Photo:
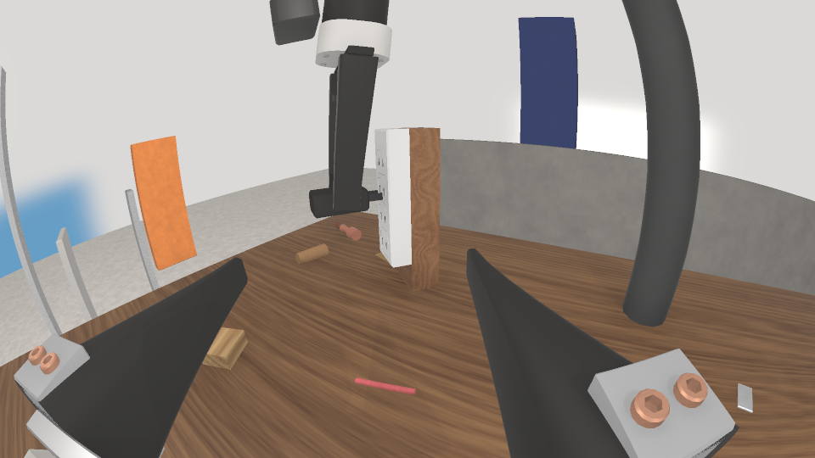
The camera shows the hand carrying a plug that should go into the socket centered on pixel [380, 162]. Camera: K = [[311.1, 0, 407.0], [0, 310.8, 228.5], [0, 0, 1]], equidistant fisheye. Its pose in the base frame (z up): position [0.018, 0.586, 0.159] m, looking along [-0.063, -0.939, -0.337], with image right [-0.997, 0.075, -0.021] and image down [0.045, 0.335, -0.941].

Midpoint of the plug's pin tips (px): (380,194)
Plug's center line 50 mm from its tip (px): (325,202)
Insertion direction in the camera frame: [0.94, -0.13, 0.32]
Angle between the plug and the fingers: 96°
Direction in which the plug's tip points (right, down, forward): [0.90, -0.16, 0.40]
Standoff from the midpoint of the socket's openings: 2.3 mm
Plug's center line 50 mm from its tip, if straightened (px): (324,201)
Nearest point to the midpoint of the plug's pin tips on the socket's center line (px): (378,162)

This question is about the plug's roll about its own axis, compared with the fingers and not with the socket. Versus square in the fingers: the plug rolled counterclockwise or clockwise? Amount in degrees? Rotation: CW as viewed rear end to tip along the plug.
Can't tell exactly from this view: probably between 22° clockwise and 9° counterclockwise. A closer look or another angle would help.

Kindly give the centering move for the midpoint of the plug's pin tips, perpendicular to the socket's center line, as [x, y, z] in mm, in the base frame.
[0.4, -1.2, 29.4]

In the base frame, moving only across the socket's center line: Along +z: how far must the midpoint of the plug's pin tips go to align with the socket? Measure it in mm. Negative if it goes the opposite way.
29.4

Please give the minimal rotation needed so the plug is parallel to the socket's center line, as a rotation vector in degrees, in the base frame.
[0, 0, -5]

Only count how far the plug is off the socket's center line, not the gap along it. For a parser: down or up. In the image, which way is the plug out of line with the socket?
down

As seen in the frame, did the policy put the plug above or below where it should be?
Below

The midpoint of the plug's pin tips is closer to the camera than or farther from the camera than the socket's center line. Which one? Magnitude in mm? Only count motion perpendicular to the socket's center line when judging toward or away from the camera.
Unclear from this view: somewhere between 3.0 mm closer and 11.0 mm farther. A closer look or another angle would help.

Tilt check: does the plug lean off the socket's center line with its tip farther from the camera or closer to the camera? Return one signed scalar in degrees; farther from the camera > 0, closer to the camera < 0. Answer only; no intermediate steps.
5

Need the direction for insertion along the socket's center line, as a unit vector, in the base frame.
[-0.96, -0.27, 0.00]

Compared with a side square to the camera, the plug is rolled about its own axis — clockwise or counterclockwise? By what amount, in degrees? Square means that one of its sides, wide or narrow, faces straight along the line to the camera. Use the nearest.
Can't tell exactly from this view: somewhere between 27° clockwise and 4° counterclockwise. I'd look again from closer, or from another side.

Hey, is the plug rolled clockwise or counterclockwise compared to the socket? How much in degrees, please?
Hard to tell from this view: somewhere between 13° clockwise and 17° counterclockwise. A closer look or another angle would help.
